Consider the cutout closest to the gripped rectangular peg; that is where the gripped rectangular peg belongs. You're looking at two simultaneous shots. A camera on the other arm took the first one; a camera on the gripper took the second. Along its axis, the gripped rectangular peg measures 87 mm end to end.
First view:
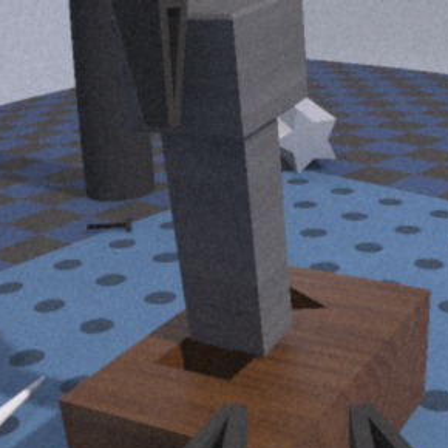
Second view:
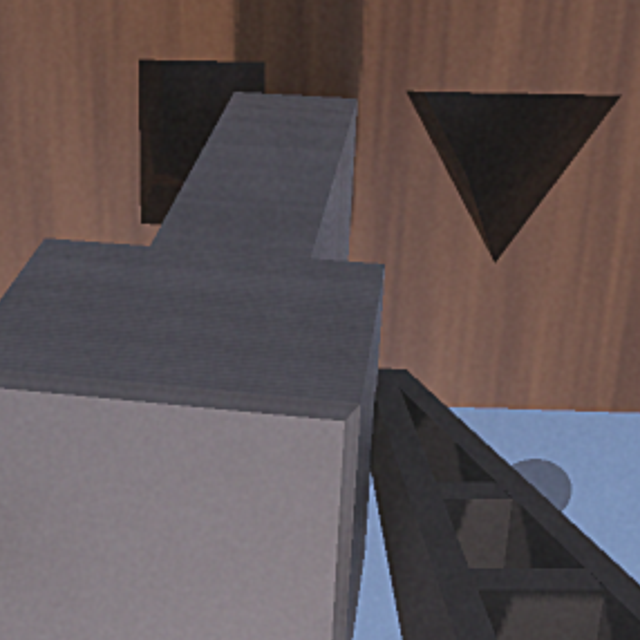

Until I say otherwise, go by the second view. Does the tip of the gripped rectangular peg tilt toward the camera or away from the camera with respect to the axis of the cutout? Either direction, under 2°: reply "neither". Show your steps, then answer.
Tip at (293, 173)
50 mm back along its center line: (230, 347)
If it were straight, that would be at (292, 342)
The difference has a component of 11.9 px away from the camera
At about 9.01 px/mm, that's 11.9 / 9.01 = 1.3 mm
Its rear end leans asin(1.3 / 50) = 1° that way, so its tip points toward the camera
=> neither
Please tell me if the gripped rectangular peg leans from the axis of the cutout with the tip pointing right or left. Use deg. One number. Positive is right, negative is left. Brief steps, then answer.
Tip at (293, 173)
50 mm back along its center line: (230, 347)
If it were straight, that would be at (292, 342)
The difference has a component of 61.6 px left
At about 10.05 px/mm, that's 61.6 / 10.05 = 6.1 mm
Its rear end leans asin(6.1 / 50) = 7° that way, so its tip points right
=> 7
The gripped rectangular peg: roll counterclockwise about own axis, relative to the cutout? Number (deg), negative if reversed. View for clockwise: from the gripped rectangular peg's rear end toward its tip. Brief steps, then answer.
Across its tip, its midline runs from (242, 170) to (345, 177)
Matched to the cutout, that would run from (242, 170) to (345, 177)
So it's rolled about 0°
=> 0
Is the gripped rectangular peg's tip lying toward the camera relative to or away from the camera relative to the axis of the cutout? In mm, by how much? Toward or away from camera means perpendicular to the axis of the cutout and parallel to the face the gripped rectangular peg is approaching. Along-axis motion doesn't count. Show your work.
The second view: tip at (293, 173), cutout at (201, 145)
The first view: tip at (241, 335), cutout at (207, 357)
Let g be the gap along the axis, d the offset away from the second view's camera, and s the offset to the right in the second view
s ≈ 12.4 mm
In the second view it looks 1.4 mm out along the axis: 0.32 g + 0.94 d - 0.1 s = 1.4
In the first view it looks 4.9 mm out along the axis: 0.89 g - 0.28 d + 0.36 s = 4.9
Solving: g = 1.2 mm, d = 2.4 mm
=> 2.4 mm away
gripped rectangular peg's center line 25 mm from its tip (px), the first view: (232, 250)
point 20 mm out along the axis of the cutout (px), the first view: (201, 284)
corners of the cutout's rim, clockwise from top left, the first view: (152, 362), (187, 336), (261, 352), (229, 380)
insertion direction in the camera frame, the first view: [0.02, 0.86, 0.51]
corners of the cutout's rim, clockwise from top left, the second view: (138, 59), (265, 61), (261, 227), (140, 224)
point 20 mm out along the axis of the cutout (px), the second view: (191, 199)
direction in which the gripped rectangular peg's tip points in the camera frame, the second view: [0.19, -0.46, 0.87]
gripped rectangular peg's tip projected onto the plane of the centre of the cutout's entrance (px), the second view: (293, 171)
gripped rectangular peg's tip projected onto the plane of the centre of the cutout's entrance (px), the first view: (242, 339)
